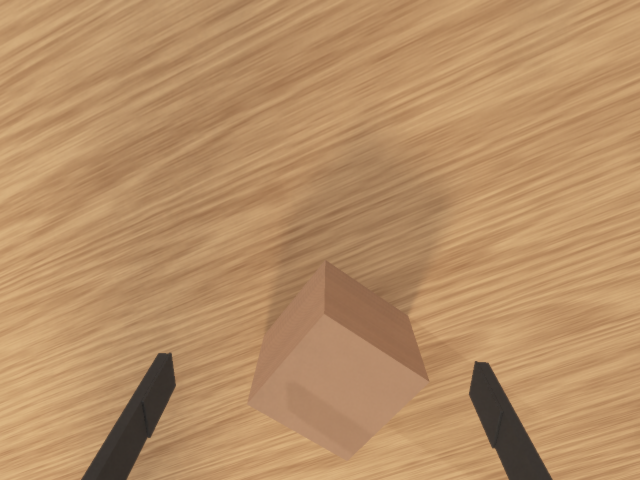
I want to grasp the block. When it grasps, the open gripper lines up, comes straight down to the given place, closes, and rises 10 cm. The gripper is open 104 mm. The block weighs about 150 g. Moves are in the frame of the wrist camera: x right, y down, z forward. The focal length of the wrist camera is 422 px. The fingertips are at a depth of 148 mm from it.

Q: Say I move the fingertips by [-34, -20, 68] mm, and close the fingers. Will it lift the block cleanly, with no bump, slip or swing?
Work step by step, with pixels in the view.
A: Open fingertips: [152, 289] and [356, 294]
Their height above the table: 10 mm
Way in: a finger hits the block at [361, 358].
Answer: No

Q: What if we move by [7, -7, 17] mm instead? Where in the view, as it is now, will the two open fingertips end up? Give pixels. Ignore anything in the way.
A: [208, 337] and [474, 345]

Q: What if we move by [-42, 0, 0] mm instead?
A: [55, 369] and [351, 377]

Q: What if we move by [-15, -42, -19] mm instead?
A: [104, 250] and [444, 259]

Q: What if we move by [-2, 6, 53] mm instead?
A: [208, 348] and [427, 354]

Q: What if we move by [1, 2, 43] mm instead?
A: [209, 345] and [439, 351]

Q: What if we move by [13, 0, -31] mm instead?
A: [182, 403] and [558, 414]

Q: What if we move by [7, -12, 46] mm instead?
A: [223, 311] and [450, 317]

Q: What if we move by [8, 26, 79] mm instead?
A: [239, 372] and [433, 378]
